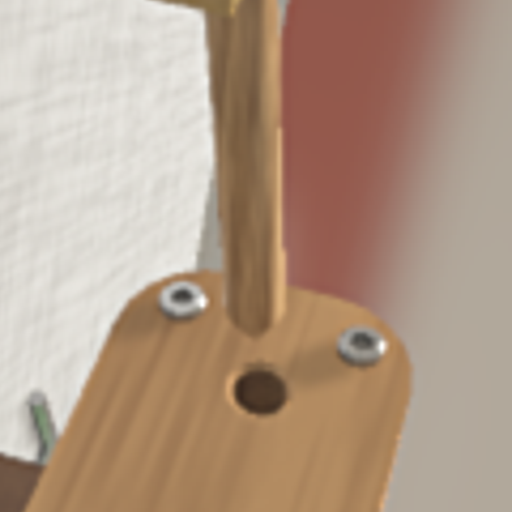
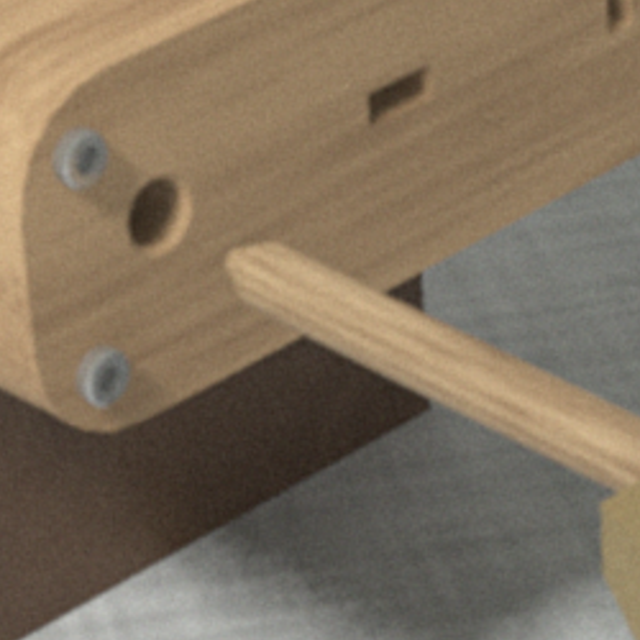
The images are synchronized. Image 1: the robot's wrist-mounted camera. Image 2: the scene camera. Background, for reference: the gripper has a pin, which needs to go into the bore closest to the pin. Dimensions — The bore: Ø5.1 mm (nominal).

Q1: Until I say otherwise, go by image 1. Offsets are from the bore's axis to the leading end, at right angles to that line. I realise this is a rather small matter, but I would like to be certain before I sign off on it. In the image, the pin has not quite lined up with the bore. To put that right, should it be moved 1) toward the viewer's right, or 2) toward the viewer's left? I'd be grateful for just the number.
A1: 1
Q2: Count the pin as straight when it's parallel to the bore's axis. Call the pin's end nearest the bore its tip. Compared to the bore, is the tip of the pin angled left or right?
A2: Right.
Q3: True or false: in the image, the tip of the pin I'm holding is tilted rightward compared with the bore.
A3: True
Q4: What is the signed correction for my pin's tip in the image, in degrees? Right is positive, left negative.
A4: -4°
